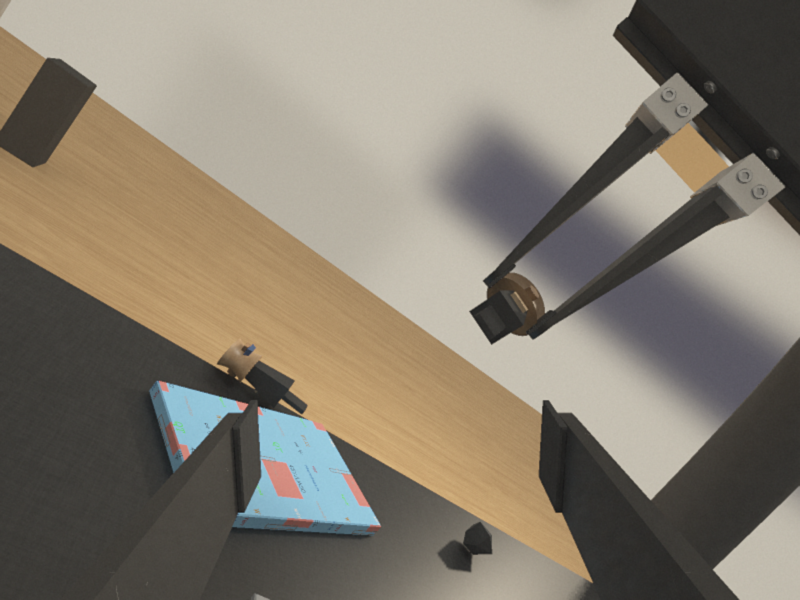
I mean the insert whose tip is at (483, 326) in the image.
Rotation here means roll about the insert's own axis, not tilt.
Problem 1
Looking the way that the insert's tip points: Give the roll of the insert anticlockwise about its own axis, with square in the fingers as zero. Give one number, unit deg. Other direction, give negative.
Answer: +6
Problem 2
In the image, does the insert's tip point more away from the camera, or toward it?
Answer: toward
